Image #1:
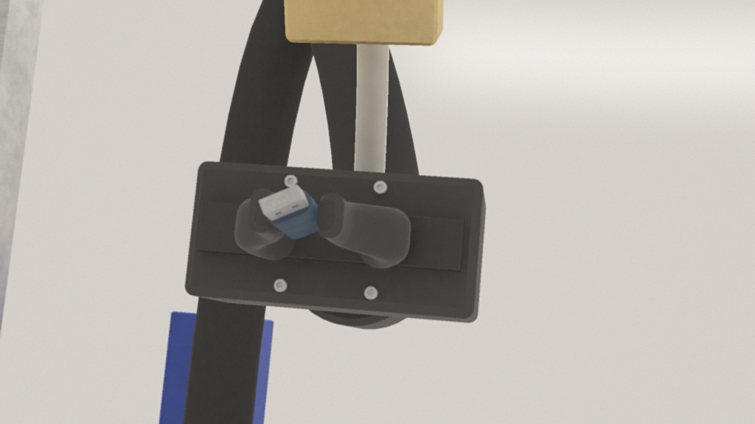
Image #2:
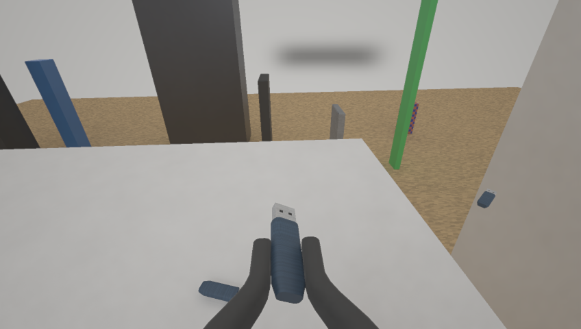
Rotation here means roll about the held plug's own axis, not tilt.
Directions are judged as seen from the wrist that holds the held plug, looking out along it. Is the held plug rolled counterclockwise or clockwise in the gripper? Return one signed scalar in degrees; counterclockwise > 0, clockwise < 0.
-27

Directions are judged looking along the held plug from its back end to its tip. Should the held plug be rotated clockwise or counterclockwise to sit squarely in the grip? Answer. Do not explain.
counterclockwise

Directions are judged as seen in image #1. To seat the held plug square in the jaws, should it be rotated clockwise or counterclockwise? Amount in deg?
27° clockwise

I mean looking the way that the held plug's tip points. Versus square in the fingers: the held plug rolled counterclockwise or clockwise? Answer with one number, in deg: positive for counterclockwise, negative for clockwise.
-27
